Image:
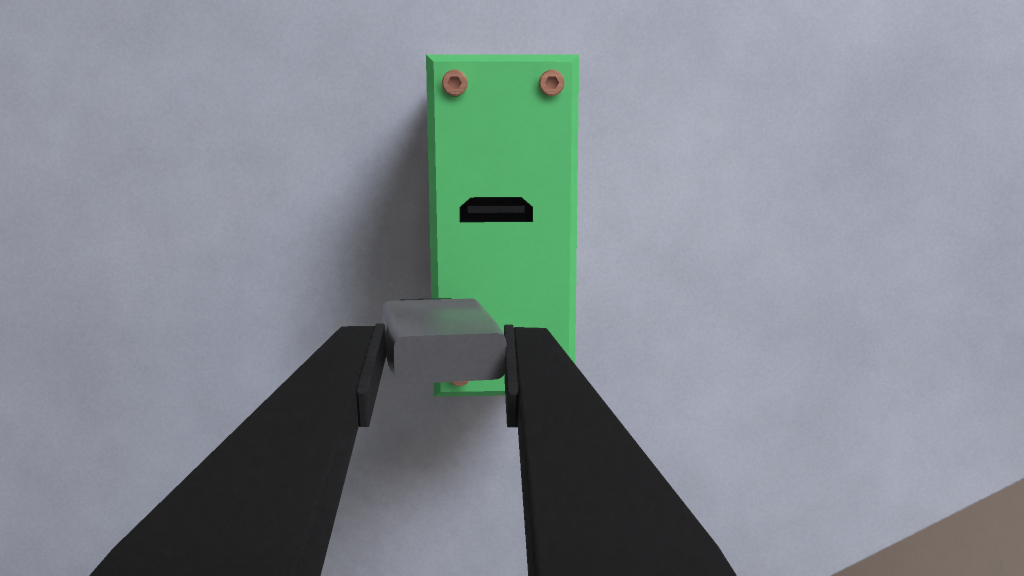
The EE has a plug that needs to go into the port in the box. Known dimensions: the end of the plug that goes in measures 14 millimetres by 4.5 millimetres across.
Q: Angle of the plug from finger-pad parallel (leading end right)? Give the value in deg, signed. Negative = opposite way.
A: -10

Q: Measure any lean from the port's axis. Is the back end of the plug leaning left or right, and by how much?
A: Right, 10°

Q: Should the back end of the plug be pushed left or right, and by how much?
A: Left, 10°

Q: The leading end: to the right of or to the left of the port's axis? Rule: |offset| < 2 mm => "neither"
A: left

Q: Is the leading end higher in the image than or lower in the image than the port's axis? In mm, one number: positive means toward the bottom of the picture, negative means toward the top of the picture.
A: 19
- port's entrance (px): (496, 209)
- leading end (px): (425, 309)
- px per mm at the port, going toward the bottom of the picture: 5.1
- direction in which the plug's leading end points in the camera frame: [-0.21, -0.18, 0.96]

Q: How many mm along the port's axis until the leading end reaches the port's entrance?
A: Unclear from nearly end-on: about 0 to 8 mm. A look from the side would help.
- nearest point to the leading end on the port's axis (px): (496, 211)
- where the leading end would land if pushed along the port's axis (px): (426, 306)
